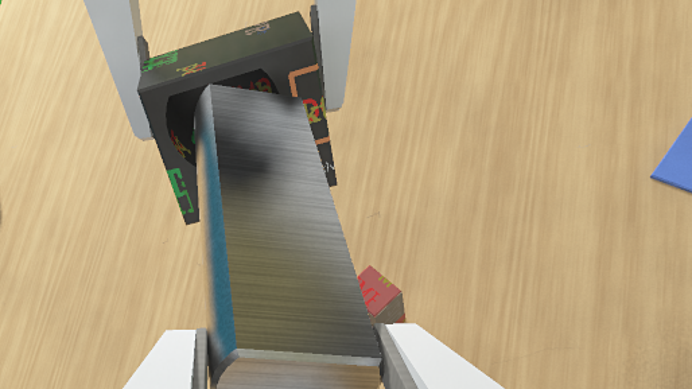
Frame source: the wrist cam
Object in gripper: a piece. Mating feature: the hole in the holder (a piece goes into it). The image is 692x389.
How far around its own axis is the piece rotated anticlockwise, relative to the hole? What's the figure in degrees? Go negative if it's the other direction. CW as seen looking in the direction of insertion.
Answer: -25

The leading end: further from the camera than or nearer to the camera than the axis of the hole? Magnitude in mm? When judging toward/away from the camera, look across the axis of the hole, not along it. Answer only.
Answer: Nearer, 2.4 mm

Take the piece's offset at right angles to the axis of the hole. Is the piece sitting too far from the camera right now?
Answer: No

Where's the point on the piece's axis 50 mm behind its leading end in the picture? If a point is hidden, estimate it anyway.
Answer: (265, 210)

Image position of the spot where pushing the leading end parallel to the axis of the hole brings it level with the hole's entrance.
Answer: (246, 108)

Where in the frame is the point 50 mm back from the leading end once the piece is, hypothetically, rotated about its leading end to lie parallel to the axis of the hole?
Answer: (260, 186)

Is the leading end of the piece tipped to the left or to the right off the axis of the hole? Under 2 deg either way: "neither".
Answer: neither

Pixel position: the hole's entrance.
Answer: (224, 118)

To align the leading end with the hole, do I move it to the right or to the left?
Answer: Left

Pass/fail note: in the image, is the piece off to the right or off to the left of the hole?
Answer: Off to the right

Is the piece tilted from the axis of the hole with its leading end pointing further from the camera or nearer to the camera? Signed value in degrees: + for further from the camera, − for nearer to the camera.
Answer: -9

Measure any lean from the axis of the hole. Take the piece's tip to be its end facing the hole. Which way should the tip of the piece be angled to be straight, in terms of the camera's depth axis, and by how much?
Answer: Away from the camera, 9°

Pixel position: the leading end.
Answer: (248, 119)

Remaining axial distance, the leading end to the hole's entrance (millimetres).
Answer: 10.9 mm
